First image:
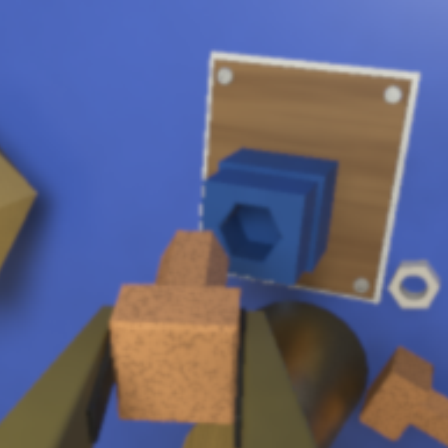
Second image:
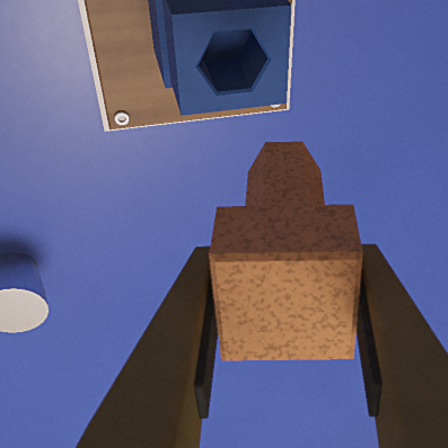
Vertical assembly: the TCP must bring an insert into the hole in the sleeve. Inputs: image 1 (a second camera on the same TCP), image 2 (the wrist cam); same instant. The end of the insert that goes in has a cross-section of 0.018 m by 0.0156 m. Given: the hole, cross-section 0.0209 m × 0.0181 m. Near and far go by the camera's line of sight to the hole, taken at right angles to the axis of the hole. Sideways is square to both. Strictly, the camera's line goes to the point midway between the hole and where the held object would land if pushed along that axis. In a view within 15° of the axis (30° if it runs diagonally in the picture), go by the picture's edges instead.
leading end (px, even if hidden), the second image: (284,168)
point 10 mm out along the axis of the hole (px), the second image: (242,79)
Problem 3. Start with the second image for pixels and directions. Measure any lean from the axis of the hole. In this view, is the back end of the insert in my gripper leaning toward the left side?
Yes
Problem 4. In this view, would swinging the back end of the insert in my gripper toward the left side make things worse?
Yes
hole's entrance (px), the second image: (234,62)
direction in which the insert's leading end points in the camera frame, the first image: [0.06, -0.53, 0.84]
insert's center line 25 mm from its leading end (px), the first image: (187,304)
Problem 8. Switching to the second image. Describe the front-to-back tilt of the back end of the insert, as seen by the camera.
Leaning toward the camera
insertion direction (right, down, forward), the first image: [0.32, -0.37, 0.87]
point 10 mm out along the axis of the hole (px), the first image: (240,242)
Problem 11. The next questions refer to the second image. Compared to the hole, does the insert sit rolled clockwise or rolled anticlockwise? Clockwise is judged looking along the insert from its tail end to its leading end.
anticlockwise
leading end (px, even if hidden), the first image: (195,255)
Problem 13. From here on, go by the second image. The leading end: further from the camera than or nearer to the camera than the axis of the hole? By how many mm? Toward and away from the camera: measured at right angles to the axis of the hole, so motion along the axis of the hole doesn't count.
6.7 mm further
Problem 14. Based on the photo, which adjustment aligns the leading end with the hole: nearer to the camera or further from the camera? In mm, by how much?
6.7 mm nearer
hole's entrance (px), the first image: (249,233)
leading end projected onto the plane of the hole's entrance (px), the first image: (243,213)
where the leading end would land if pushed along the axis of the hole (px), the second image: (242,81)
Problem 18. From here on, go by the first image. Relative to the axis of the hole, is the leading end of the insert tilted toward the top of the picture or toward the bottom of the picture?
up
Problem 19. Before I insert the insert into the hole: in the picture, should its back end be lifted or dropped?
Lifted
